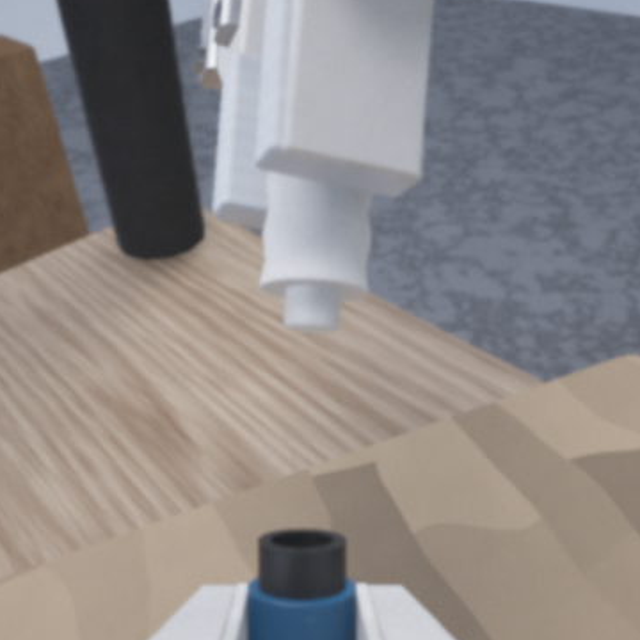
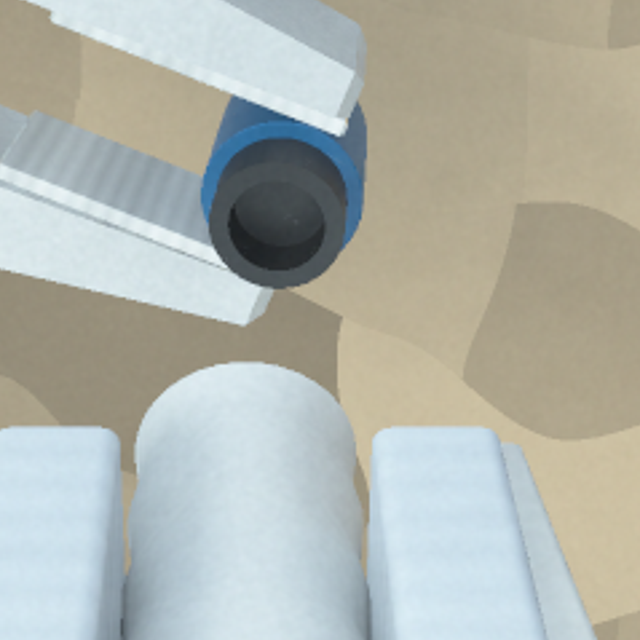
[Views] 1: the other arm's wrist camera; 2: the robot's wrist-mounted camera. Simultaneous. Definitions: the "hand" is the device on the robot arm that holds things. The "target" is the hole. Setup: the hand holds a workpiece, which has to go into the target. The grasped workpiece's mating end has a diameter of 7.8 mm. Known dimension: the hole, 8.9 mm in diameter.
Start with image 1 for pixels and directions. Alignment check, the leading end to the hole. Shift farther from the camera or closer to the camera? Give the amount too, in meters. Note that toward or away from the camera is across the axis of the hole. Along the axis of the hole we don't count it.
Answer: closer, 0.0006 m
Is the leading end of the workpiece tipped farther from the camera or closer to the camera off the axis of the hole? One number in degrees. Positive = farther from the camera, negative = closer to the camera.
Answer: -7
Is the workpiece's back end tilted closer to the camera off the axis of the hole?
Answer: no
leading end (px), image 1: (311, 328)
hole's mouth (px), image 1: (302, 539)
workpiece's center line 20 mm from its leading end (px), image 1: (319, 192)
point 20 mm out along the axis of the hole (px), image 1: (302, 397)
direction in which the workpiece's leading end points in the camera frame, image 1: [-0.06, 0.99, -0.12]
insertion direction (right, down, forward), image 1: [0.00, 1.00, 0.00]
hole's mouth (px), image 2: (276, 226)
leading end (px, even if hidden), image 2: (245, 408)
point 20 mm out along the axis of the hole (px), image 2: (257, 328)
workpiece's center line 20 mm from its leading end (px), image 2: (245, 605)
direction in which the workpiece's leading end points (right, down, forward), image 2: [0.00, -0.39, 0.92]
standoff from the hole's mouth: 0.0296 m
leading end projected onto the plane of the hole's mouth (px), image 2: (276, 241)
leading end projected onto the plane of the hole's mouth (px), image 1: (311, 538)
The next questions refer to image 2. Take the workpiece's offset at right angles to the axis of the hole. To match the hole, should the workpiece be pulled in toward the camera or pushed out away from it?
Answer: Pulled in
